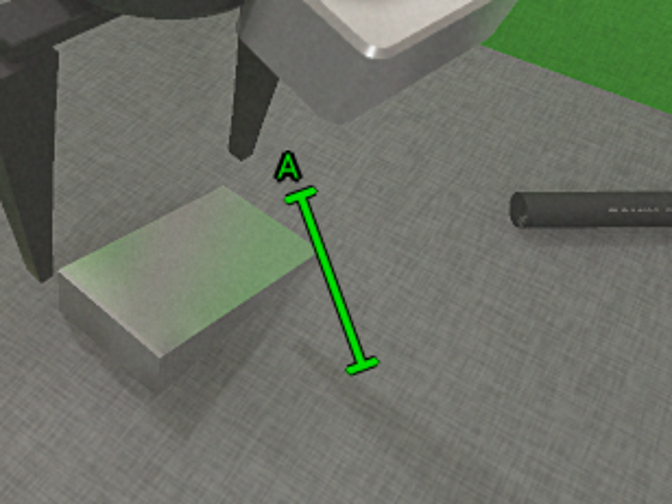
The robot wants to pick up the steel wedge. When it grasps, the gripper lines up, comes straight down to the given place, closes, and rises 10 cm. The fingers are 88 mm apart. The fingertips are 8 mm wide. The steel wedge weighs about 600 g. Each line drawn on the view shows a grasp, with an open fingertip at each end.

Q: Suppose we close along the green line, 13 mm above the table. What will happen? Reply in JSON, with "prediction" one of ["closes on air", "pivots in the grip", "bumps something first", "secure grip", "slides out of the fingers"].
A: {"prediction": "closes on air"}
